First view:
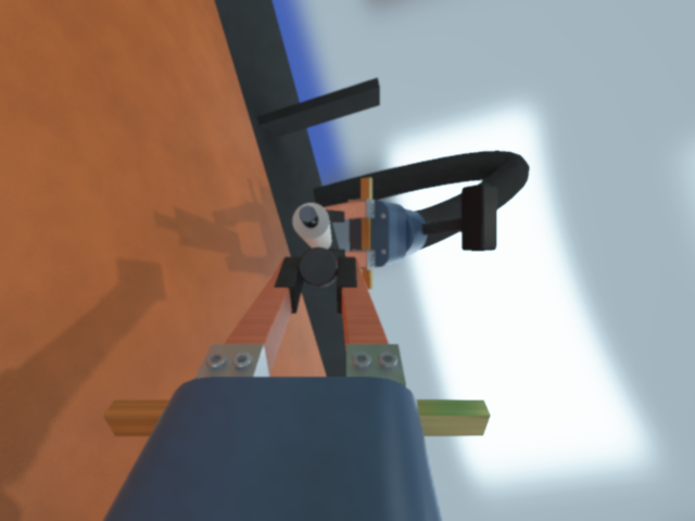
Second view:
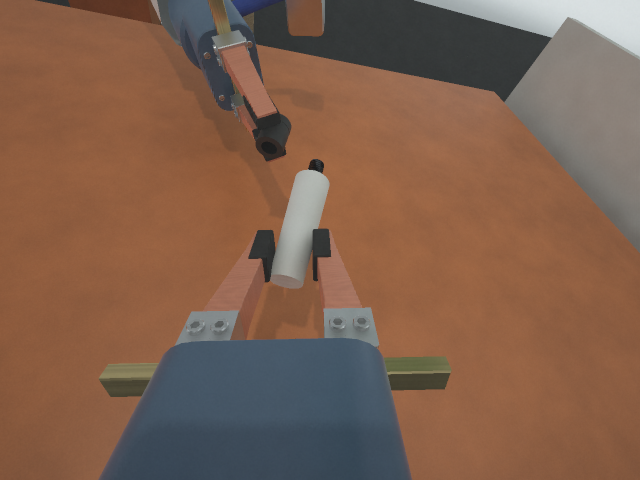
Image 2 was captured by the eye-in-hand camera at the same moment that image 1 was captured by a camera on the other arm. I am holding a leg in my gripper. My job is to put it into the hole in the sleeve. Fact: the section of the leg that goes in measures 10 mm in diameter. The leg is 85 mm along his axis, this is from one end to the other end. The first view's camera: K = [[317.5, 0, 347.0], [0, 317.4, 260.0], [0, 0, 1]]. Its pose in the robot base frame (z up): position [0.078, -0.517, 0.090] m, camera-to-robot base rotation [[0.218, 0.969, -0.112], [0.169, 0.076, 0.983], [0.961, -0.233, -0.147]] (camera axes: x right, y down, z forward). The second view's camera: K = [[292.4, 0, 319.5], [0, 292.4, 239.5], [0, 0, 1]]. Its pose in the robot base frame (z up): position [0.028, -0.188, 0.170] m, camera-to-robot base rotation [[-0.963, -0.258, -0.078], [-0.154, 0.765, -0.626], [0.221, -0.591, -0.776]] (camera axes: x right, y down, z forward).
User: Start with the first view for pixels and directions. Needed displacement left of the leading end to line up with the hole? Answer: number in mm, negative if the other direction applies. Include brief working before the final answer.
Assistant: Leading end at (307, 213), hole at (321, 270)
Gap along the axis ≈ 0.6 mm
Pushed straight in, it lands at (307, 213)
Its miss has a component of 15.2 px left
Scale that way ≈ 1.81 px/mm
Offset = 15.2 / 1.81 = 8.4 mm
So: -8.4
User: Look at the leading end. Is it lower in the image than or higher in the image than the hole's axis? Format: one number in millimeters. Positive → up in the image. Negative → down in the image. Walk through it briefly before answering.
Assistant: Leading end at (307, 213), hole at (321, 270)
Gap along the axis ≈ 0.6 mm
Pushed straight in, it lands at (307, 213)
Its miss has a component of 56.8 px up in the image
Scale that way ≈ 1.79 px/mm
Offset = 56.8 / 1.79 = 31.7 mm
So: 31.7
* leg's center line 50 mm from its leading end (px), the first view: (316, 232)
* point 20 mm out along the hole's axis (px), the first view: (324, 273)
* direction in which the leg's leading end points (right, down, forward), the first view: [0.00, -0.11, -0.99]
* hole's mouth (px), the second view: (269, 148)
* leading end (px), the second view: (317, 164)
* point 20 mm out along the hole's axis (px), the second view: (260, 170)
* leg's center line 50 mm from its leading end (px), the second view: (300, 226)
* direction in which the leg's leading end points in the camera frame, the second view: [0.19, -0.86, 0.48]
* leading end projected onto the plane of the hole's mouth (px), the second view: (317, 163)
